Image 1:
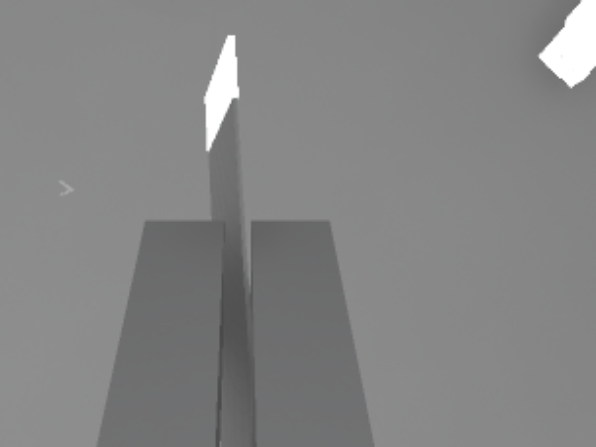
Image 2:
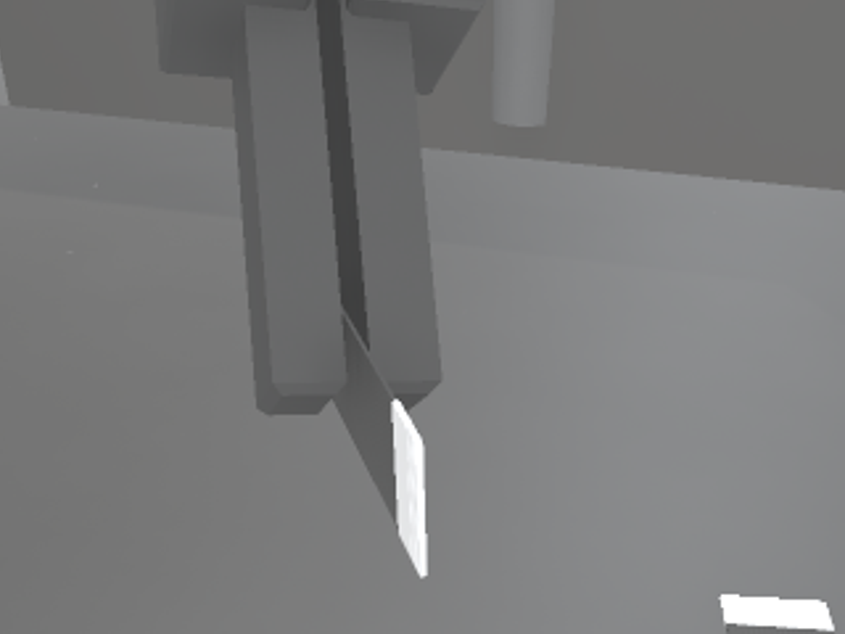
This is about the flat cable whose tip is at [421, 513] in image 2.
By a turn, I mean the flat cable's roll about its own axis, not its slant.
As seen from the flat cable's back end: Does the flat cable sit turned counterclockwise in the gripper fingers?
No
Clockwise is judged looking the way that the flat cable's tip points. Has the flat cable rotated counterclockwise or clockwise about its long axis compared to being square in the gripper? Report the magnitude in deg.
Clockwise, 10°
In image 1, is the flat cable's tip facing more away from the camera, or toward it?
Away
